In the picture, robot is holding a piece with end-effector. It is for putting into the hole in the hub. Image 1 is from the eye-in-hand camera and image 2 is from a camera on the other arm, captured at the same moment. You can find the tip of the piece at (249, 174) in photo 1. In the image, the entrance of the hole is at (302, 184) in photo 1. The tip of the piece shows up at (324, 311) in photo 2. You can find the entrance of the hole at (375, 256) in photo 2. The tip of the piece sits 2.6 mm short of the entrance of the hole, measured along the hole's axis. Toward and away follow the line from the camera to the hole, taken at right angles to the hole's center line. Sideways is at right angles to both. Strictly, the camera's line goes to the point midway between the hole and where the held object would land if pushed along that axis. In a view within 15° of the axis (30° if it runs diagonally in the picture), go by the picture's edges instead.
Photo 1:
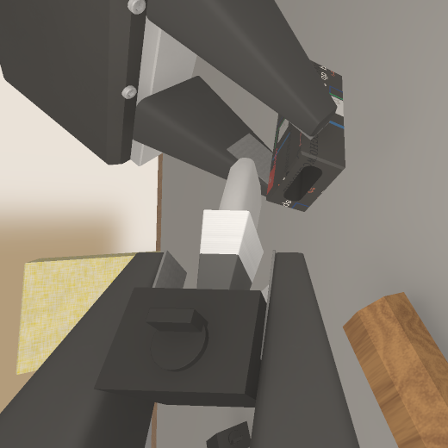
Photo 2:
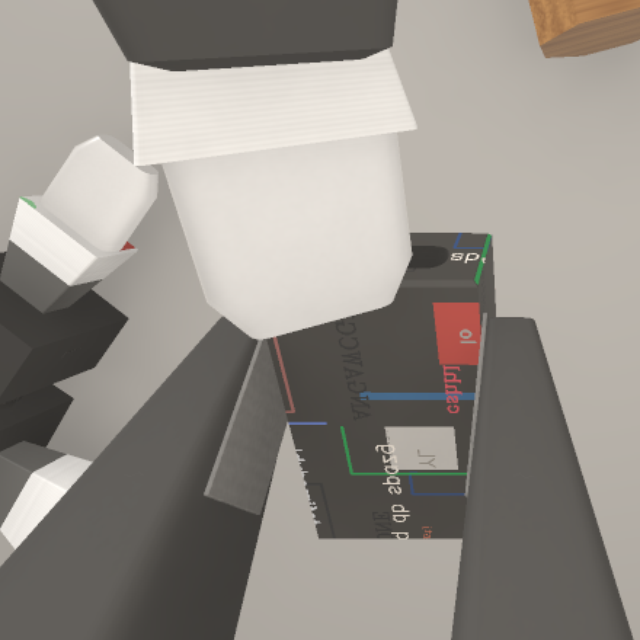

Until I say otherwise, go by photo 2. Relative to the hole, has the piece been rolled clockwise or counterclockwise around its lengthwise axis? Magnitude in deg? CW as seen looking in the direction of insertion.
counterclockwise, 29.3°
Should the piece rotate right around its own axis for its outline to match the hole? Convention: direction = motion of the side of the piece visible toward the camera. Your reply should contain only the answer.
no
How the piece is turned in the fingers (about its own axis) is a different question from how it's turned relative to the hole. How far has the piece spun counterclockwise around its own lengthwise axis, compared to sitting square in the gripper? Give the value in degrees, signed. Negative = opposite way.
0.0
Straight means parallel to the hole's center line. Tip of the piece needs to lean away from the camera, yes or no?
No
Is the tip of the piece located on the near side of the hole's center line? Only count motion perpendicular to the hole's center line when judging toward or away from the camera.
yes
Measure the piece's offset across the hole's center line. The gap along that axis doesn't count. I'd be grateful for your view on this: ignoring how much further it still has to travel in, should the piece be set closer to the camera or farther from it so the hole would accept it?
farther
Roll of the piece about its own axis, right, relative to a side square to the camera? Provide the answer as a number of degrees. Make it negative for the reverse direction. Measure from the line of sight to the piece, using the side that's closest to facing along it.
1.9
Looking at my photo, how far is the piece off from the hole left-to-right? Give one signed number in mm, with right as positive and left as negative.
-7.0 mm
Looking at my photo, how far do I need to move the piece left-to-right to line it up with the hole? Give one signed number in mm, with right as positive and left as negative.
+7.0 mm
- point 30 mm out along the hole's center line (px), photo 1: (296, 268)
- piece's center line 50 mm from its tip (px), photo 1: (209, 349)
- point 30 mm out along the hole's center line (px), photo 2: (342, 37)
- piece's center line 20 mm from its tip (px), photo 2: (287, 139)
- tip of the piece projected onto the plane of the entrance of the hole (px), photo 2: (328, 330)
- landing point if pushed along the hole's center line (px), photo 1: (251, 168)
